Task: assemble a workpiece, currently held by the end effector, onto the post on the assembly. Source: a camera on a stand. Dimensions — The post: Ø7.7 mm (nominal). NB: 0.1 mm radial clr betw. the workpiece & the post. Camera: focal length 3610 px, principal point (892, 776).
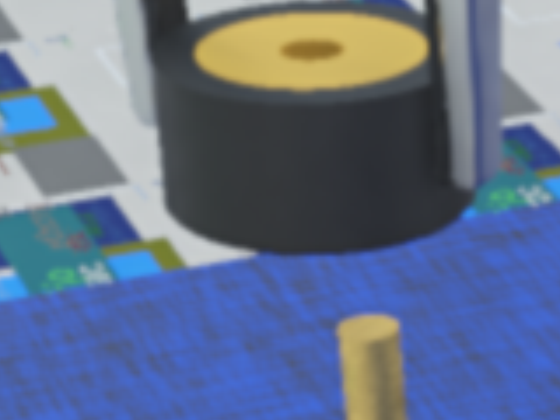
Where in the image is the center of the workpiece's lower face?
(321, 200)
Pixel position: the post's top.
(368, 327)
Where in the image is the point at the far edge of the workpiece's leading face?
(316, 146)
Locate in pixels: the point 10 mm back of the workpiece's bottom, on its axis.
(316, 124)
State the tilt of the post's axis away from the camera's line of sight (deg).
65.3
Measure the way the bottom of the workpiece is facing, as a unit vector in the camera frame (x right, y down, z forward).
[-0.02, 0.87, 0.50]
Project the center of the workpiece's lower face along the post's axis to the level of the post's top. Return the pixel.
(331, 310)
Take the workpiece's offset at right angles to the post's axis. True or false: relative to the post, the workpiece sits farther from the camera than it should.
True
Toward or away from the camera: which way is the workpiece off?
Away from the camera
